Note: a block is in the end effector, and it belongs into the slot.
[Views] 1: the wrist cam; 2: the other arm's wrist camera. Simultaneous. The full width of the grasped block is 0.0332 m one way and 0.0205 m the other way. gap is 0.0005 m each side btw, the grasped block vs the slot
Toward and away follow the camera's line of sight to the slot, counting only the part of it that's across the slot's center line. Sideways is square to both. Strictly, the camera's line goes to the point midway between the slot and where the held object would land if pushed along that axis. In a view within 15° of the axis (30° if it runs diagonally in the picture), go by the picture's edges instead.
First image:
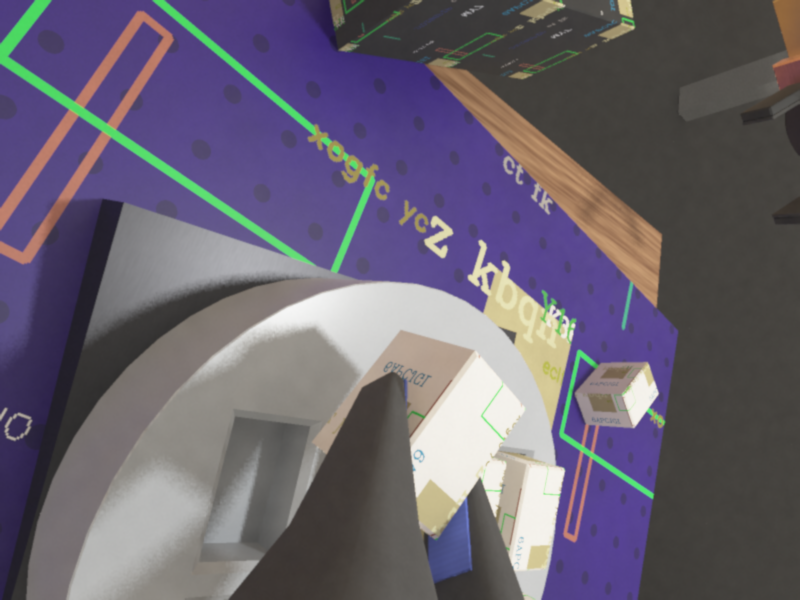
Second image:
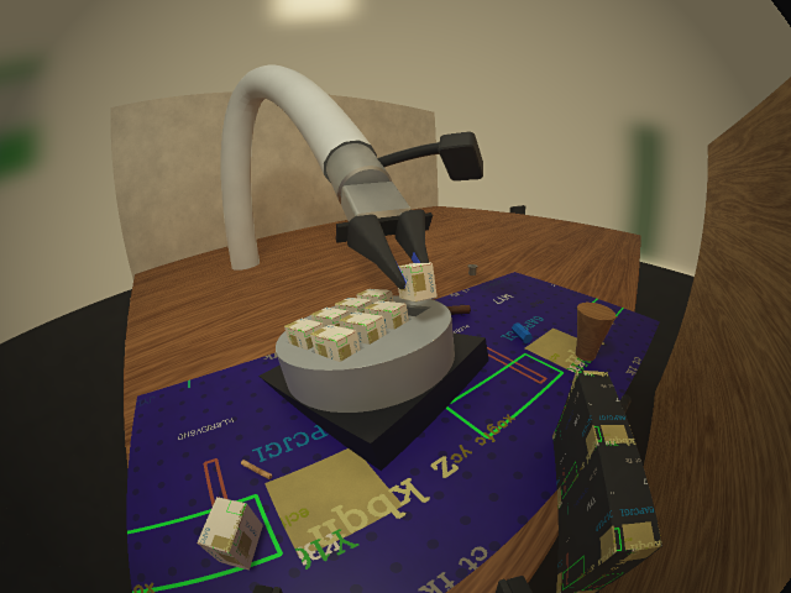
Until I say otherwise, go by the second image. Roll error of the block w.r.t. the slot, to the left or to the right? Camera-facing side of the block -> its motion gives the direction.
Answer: left
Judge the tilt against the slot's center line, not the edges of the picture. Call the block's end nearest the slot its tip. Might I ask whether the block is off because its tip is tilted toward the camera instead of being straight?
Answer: Yes
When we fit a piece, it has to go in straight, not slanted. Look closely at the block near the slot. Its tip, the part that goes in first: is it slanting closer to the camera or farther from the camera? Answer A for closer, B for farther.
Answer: A
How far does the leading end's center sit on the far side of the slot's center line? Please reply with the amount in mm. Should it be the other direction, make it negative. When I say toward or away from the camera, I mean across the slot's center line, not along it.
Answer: -29.0
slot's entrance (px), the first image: [261, 492]
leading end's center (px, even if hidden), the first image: [382, 408]
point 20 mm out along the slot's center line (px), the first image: [302, 520]
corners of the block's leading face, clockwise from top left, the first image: [398, 333], [442, 380], [366, 483], [314, 440]
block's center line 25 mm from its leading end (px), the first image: [444, 439]
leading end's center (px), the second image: [417, 298]
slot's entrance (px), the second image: [407, 309]
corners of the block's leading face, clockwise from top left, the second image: [400, 298], [419, 294], [435, 297], [415, 302]
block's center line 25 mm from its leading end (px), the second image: [413, 269]
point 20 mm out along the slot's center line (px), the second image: [404, 290]
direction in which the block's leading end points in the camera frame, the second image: [0.16, 0.97, 0.17]
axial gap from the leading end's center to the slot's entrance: 19.4 mm
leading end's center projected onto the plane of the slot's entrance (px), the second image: [420, 318]
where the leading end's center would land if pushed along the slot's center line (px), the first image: [338, 394]
